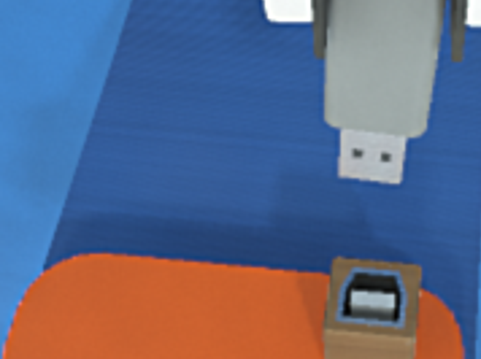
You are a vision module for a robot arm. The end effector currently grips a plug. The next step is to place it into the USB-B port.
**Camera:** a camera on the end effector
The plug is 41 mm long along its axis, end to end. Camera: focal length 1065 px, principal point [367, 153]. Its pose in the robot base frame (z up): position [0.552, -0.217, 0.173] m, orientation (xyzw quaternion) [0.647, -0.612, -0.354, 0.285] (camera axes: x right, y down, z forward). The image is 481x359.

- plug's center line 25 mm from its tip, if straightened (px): [373, 28]
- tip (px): [372, 158]

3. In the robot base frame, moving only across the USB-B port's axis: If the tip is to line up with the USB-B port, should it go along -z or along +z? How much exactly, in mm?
+z, 6.4 mm

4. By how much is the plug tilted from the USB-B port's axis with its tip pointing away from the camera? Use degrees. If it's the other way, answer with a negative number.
0
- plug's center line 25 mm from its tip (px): [385, 28]

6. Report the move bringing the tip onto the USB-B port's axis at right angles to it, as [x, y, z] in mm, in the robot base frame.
[0.0, -0.8, 6.4]

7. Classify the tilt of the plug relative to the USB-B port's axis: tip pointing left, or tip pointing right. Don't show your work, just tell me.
left

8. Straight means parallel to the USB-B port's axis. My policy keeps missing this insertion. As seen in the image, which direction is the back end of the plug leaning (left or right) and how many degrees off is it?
Right, 3 degrees

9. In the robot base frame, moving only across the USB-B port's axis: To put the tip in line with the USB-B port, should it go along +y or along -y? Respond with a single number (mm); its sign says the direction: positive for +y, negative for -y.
-0.8

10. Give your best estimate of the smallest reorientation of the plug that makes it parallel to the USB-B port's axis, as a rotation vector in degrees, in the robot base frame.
[0, 0, 3]
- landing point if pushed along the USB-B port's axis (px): [372, 258]
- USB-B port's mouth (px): [372, 296]

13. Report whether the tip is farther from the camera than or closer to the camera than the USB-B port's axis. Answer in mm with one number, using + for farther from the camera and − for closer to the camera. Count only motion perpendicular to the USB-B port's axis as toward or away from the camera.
6.4
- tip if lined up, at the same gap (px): [373, 199]
